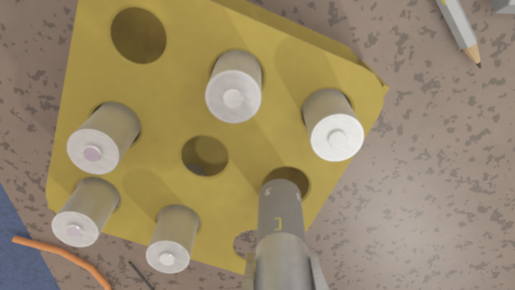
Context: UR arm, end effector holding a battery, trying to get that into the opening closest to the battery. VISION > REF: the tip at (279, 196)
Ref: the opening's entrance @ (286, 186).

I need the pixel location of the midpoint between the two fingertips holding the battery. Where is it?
(281, 265)
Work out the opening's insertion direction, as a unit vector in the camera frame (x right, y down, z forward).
[0.01, -0.47, 0.88]
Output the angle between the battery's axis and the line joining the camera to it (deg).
36°
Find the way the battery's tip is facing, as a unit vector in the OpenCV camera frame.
[0.03, -0.47, 0.88]
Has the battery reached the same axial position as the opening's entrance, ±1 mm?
no
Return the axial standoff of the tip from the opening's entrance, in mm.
4.2 mm
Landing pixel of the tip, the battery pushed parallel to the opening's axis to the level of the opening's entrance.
(279, 191)
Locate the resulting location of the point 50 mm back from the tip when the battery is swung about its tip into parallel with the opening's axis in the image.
(285, 274)
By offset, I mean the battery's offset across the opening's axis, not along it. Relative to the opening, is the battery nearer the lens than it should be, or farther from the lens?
Farther
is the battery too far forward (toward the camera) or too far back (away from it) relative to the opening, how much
too far back, 2.2 mm
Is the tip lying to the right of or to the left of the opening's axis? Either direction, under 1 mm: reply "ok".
left
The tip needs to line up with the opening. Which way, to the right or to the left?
right
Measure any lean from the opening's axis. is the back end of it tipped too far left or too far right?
left
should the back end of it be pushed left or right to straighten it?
right
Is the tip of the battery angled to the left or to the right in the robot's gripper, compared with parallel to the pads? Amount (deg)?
right, 2°
